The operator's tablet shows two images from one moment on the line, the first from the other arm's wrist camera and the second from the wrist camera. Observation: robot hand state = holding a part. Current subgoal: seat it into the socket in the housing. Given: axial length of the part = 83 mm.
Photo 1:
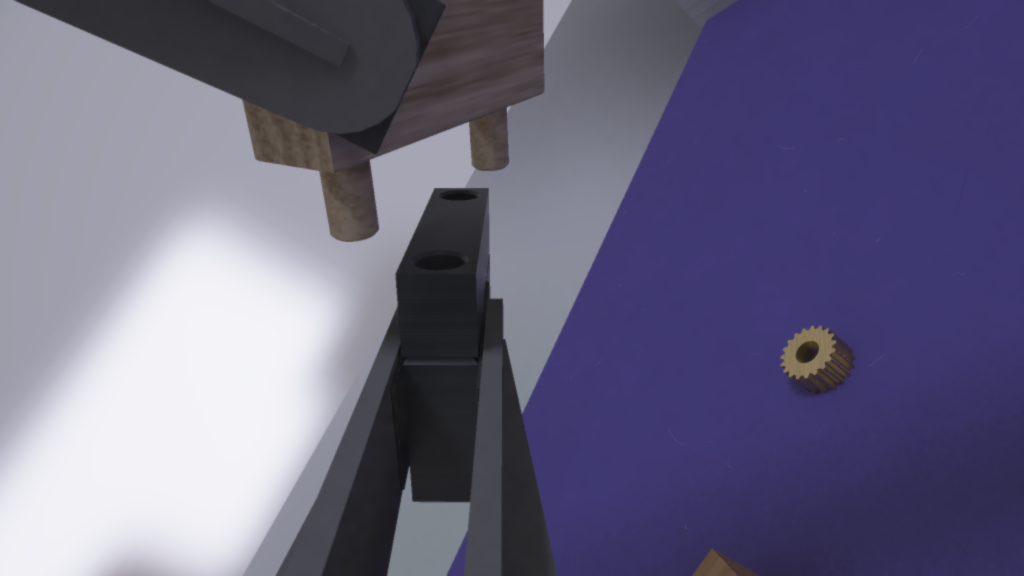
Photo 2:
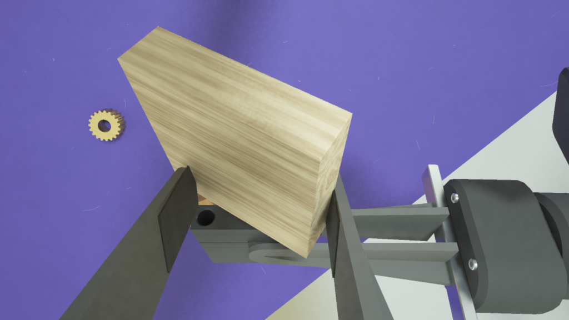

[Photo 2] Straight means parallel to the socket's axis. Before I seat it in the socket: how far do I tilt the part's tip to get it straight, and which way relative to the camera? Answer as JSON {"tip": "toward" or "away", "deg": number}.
{"tip": "toward", "deg": 3}
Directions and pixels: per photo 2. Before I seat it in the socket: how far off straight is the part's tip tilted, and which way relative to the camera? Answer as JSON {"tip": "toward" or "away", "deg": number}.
{"tip": "away", "deg": 3}
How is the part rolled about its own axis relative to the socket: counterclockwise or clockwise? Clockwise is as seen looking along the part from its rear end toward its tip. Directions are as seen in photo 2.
clockwise
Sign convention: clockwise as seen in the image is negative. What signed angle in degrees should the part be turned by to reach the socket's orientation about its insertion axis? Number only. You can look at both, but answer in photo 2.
30
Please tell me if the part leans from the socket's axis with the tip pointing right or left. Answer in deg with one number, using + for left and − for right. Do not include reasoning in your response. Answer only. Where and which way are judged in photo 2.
3
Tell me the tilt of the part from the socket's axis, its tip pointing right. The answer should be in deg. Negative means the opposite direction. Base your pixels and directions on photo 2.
-3
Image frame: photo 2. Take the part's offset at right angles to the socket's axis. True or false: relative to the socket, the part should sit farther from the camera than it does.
True
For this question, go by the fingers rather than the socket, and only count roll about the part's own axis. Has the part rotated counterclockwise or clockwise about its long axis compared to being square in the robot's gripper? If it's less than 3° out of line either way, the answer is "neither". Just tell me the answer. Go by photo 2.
clockwise
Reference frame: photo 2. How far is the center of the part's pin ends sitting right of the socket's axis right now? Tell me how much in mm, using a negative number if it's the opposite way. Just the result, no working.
2
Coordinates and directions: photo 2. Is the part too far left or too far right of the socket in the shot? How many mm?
Right, 2 mm
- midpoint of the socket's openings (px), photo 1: (451, 222)
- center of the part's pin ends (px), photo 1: (431, 195)
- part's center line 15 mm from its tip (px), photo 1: (424, 115)
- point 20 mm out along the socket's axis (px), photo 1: (447, 118)
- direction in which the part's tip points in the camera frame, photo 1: [0.04, 0.89, 0.45]
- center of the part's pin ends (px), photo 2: (253, 217)
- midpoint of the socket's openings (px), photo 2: (249, 216)
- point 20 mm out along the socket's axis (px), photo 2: (242, 195)
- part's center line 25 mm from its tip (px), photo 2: (248, 191)
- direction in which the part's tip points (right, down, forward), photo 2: [0.01, 0.54, 0.84]
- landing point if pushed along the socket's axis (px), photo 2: (255, 223)
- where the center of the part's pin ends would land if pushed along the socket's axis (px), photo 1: (433, 227)
